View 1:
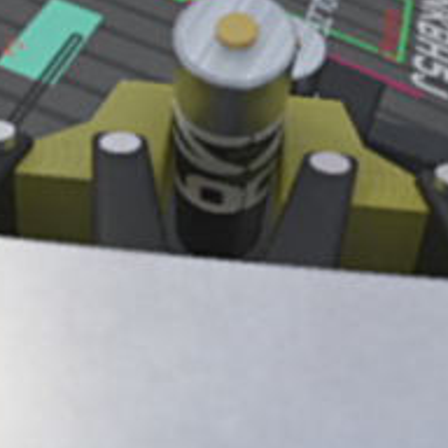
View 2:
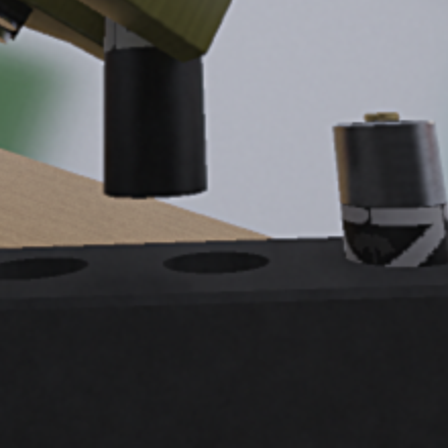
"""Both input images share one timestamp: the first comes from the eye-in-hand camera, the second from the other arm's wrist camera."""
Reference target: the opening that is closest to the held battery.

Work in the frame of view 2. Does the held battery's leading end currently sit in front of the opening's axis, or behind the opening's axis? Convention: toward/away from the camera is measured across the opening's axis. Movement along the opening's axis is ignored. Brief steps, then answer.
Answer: View 2: tip at (155, 193), opening at (215, 261)
View 1: tip at (218, 225), opening at (217, 203)
Let g be the gap along the axis, d the offset away from view 2's camera, and s the offset to the right in view 2
s ≈ -7.9 mm
In view 2 it looks 8.4 mm out along the axis: 0.98 g + 0.18 d + 0.01 s = 8.4
In view 1 it looks 0.3 mm across the axis (right is positive): -0.93 d + 0.38 s = 0.3
Solving: g = 9.3 mm, d = -3.6 mm
Answer: In front
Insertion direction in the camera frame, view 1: [-0.04, 0.47, 0.88]
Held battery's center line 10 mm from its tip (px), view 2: (154, 117)
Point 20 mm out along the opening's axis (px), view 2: (209, 111)
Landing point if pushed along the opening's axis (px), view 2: (157, 269)
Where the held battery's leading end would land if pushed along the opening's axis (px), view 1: (216, 247)

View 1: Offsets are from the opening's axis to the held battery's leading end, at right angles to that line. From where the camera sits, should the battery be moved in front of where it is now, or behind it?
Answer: behind
